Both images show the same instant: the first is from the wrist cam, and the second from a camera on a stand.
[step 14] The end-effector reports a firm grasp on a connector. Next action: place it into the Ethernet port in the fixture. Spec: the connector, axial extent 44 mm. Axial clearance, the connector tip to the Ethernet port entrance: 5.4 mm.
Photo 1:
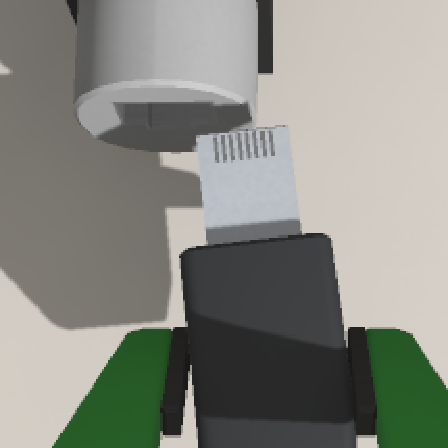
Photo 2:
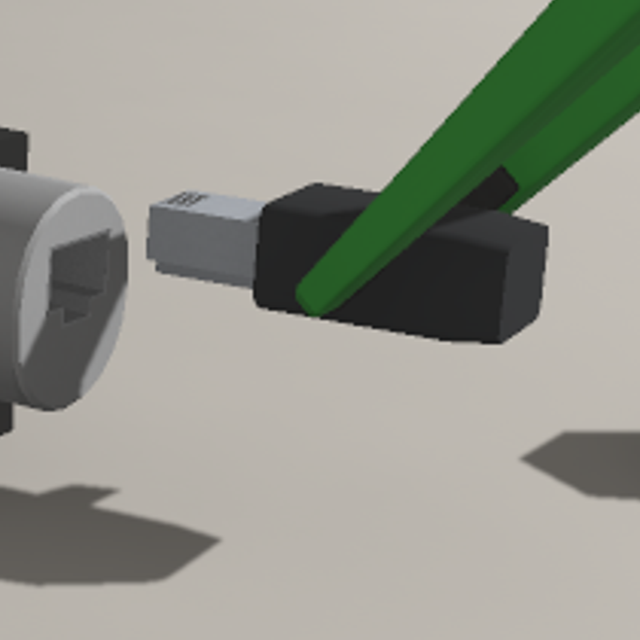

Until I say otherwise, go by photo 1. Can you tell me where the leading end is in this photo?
(242, 138)

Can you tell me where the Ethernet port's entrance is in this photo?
(166, 113)

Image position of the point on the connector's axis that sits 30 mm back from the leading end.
(269, 370)

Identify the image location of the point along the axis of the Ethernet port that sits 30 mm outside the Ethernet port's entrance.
(160, 335)

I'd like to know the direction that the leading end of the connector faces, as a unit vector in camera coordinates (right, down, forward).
[-0.12, -0.96, 0.26]

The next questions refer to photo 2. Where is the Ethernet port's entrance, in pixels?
(78, 271)

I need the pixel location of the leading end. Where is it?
(166, 223)

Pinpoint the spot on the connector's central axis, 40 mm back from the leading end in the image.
(486, 277)

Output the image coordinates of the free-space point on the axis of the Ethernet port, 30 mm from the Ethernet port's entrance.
(303, 321)

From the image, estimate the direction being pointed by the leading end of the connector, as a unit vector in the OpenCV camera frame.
[-0.91, -0.17, 0.37]

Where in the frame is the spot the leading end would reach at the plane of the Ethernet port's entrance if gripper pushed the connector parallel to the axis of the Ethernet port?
(127, 215)

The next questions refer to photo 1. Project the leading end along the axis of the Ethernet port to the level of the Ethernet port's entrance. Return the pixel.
(242, 98)

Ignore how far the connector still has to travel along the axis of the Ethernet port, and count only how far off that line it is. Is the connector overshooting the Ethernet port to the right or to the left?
right

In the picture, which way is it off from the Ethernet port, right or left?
right

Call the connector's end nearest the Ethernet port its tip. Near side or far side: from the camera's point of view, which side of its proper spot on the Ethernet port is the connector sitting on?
Near side

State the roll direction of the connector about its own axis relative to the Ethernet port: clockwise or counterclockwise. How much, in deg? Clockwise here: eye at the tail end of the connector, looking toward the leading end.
clockwise, 1.4°
